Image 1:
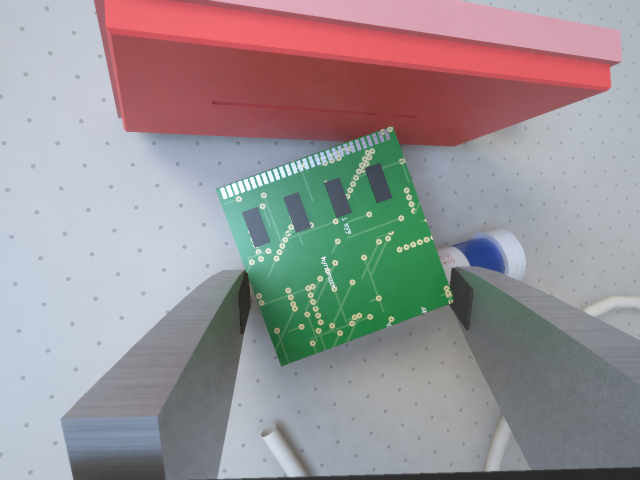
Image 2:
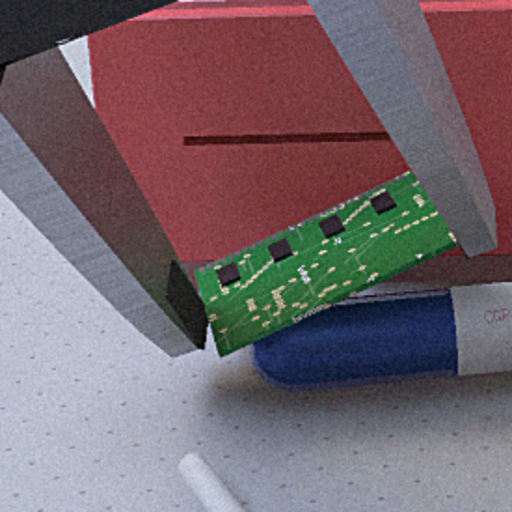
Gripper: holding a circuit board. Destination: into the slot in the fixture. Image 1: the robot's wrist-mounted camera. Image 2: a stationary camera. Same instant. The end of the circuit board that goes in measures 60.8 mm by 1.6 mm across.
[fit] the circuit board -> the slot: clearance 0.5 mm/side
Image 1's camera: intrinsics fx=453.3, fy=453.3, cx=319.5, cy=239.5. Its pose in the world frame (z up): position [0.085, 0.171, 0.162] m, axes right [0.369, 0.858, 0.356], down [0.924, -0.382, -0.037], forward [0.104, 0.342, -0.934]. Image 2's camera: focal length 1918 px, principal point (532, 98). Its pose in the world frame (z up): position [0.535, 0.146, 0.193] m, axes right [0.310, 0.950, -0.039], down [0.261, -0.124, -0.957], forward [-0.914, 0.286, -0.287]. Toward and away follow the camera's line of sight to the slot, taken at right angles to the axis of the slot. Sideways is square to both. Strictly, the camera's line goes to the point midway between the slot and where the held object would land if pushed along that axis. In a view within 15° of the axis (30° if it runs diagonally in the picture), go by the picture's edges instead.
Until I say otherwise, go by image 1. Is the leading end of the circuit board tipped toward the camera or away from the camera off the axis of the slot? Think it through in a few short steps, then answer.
If it were straight, the circuit board would be seen about 78° from end-on
It's seen about 82° from end-on
Its rear end leans 82 - 78 = 4° away from the camera, so its leading end points toward the camera
Answer: Toward
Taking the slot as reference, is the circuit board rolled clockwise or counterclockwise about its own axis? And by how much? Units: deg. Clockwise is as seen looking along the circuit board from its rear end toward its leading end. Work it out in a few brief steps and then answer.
Across its leading end, its midline runs from (218, 188) to (389, 127)
Matched to the slot, that would run from (218, 183) to (379, 134)
So it's rolled about 19° counterclockwise
Answer: Counterclockwise, 19°
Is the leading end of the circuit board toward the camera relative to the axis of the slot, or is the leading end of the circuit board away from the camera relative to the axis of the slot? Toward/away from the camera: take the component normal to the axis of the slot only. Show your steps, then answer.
Image 1: leading end at (304, 157), slot at (323, 110)
Image 2: leading end at (304, 222), slot at (301, 138)
Let g be the gap along the axis, d the offset away from image 1's camera, and s the offset to the right in image 1
s ≈ -6.3 mm
In image 1 it looks 14.3 mm out along the axis: 0.96 g + 0.29 d + 0.01 s = 14.3
In image 2 it looks 10.4 mm across the axis (right is positive): 0.77 d + 0.64 s = 10.4
Solving: g = 9.3 mm, d = 18.7 mm
Answer: Away
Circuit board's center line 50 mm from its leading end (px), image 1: (356, 301)
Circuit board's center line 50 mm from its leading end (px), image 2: (334, 282)
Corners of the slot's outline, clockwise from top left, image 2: (183, 136), (418, 130), (419, 140), (184, 145)
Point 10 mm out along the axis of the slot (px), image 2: (295, 150)
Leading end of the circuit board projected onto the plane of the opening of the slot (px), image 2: (309, 210)
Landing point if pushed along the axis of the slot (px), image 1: (303, 129)
